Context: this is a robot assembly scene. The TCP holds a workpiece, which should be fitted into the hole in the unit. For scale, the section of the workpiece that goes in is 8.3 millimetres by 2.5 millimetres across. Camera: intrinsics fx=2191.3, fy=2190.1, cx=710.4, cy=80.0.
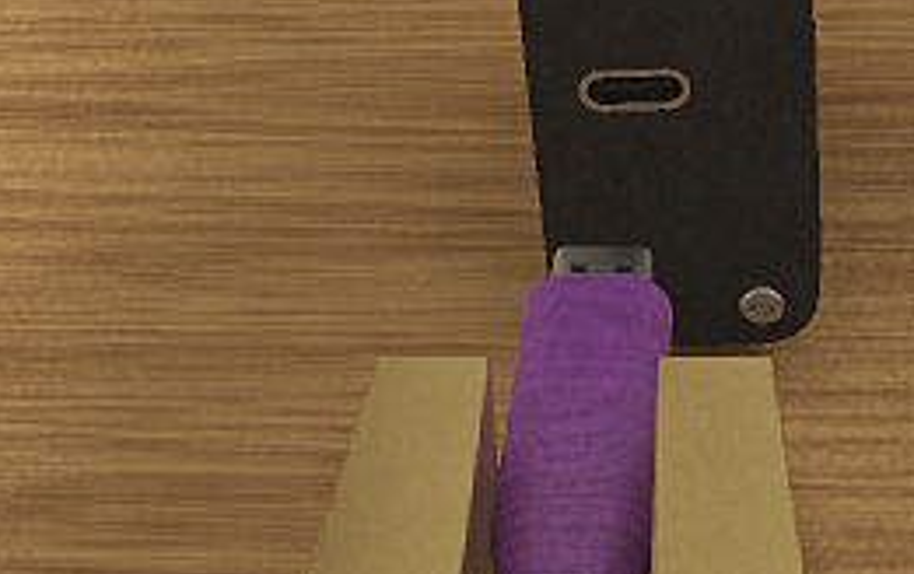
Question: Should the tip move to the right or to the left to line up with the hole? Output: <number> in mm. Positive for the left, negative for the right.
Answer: -1.5

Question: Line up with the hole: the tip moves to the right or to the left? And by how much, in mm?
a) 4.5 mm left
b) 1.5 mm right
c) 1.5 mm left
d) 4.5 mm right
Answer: b

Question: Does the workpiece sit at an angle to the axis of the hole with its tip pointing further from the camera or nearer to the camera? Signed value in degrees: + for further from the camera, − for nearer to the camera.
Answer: 0

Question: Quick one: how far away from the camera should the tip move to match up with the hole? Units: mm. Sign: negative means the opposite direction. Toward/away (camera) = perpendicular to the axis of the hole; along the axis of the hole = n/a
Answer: -2.8

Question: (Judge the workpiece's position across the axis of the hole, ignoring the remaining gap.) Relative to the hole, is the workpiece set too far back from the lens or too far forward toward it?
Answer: Too far back from the lens, 2.8 mm.

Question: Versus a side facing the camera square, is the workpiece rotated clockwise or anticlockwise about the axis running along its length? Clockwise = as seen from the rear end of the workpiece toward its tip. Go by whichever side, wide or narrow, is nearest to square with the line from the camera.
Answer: Anticlockwise

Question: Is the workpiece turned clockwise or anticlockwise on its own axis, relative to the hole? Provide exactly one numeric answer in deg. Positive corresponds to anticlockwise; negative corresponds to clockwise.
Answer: -3

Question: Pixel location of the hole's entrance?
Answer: [634, 89]

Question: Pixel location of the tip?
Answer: [604, 256]

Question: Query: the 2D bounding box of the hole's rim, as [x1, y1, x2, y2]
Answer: [587, 75, 682, 104]

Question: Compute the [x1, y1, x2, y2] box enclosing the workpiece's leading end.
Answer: [554, 244, 653, 269]

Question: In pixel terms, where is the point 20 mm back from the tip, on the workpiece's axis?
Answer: [587, 417]

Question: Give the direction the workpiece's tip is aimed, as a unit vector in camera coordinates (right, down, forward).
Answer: [0.02, -0.54, 0.84]

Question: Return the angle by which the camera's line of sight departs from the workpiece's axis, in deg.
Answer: 37

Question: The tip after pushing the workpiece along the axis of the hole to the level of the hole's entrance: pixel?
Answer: [616, 114]

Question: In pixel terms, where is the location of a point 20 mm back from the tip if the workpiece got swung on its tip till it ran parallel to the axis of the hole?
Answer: [590, 417]

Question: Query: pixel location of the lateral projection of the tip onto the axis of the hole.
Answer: [624, 230]
